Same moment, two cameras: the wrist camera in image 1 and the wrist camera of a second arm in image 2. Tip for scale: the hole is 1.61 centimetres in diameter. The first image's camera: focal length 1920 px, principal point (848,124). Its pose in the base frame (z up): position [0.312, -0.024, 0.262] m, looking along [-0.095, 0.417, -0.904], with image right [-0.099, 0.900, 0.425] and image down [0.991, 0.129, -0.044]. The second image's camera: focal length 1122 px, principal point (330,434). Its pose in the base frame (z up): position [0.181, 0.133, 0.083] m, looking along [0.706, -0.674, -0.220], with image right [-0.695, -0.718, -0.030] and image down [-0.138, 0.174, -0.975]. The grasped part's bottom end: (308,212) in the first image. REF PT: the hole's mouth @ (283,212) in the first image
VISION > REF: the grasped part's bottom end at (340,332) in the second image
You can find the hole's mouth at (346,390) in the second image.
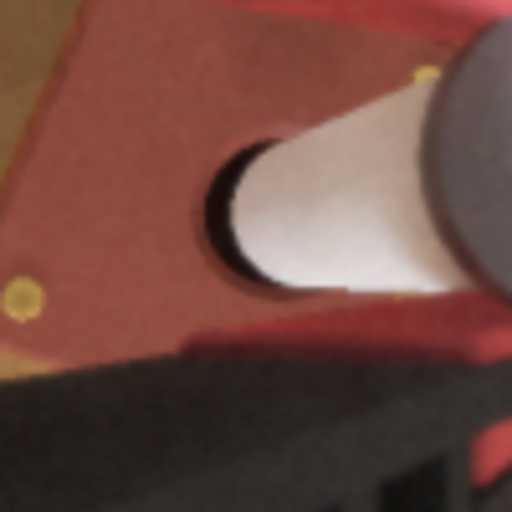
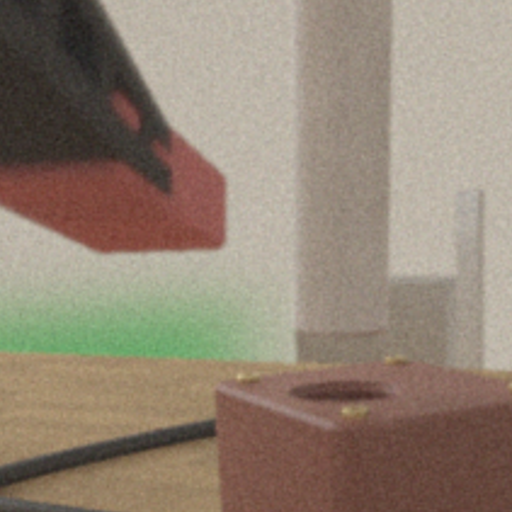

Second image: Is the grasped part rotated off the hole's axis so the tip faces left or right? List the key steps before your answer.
Tip at (340,332)
30 mm back along its center line: (341,136)
If it were straight, that would be at (335,136)
The difference has a component of 6.4 px right
At about 6.54 px/mm, that's 6.4 / 6.54 = 1.0 mm
Its back end leans asin(1.0 / 30) = 2° that way, so its tip points left
Answer: Left
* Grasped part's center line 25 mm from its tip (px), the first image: (350,204)
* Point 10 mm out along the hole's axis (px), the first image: (299,212)
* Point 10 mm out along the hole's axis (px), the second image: (344,328)
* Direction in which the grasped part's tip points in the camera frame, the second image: [0.00, 0.97, 0.22]
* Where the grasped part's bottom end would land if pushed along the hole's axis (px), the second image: (342,391)
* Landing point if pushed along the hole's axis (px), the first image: (293,212)
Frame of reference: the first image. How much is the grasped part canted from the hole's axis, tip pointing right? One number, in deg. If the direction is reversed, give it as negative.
1
